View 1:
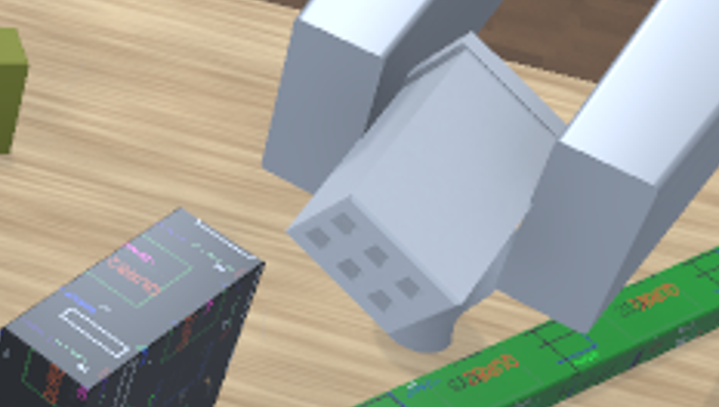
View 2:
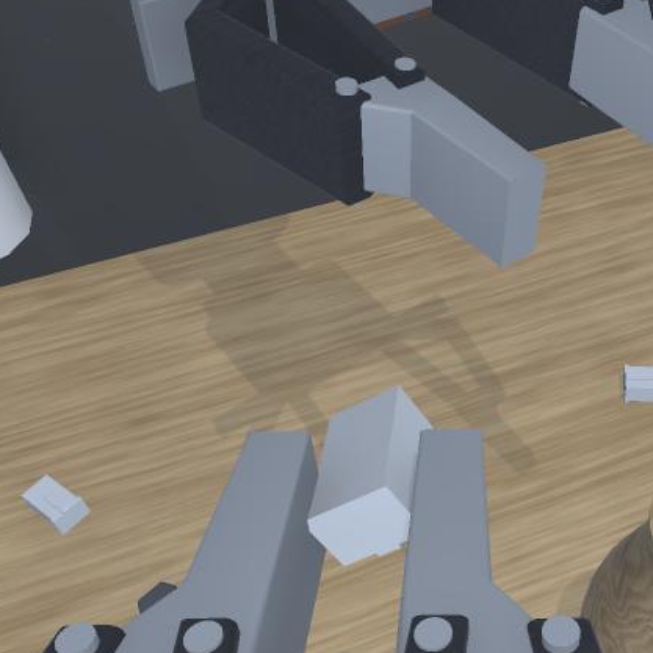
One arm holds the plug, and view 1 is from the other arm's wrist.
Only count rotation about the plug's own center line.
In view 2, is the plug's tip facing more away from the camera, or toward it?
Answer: Away
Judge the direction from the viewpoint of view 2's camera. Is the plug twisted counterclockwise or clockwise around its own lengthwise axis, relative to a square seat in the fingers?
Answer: Counterclockwise
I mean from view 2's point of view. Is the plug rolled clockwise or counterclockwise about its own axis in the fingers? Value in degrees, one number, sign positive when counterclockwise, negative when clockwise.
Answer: 28
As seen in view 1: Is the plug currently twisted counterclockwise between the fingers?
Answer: No
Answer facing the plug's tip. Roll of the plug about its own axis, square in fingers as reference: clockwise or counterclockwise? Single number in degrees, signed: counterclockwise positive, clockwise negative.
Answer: -28
